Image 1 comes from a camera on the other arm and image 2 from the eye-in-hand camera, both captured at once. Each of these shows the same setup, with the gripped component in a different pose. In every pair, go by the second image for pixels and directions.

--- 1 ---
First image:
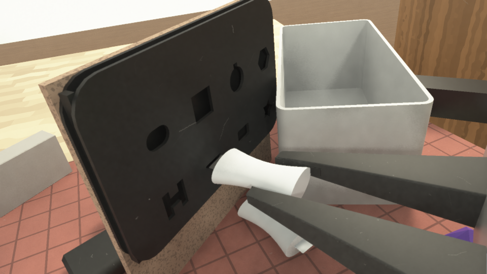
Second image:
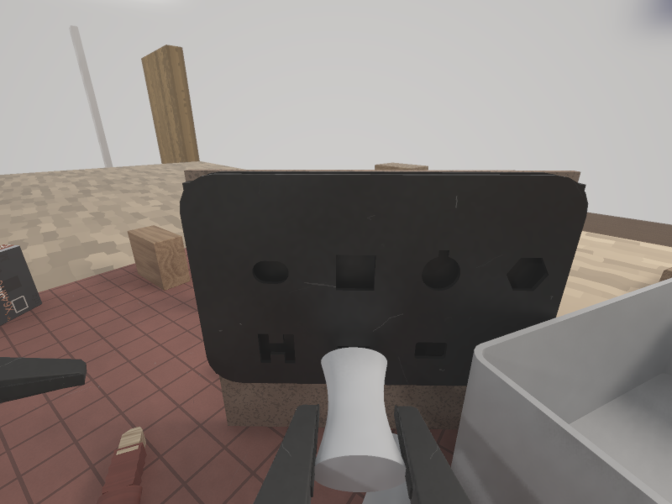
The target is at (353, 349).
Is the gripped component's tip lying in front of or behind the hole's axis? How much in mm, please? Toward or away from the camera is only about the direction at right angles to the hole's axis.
0 mm
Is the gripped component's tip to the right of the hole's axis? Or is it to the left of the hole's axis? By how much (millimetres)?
0 mm
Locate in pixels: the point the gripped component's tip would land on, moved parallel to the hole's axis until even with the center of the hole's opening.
(353, 349)

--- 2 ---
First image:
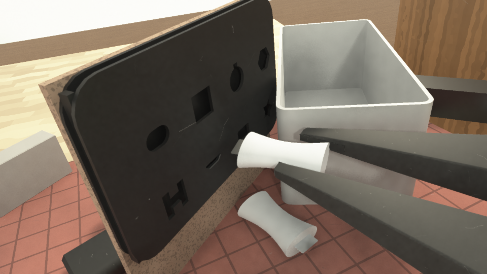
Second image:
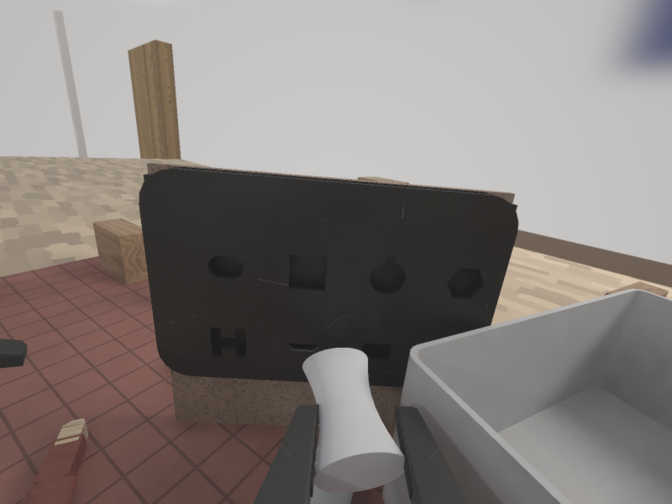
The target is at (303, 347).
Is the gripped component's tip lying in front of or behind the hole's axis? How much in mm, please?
3 mm in front
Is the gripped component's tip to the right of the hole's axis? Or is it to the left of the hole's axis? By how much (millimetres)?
14 mm right
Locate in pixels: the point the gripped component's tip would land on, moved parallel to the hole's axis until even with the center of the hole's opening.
(332, 342)
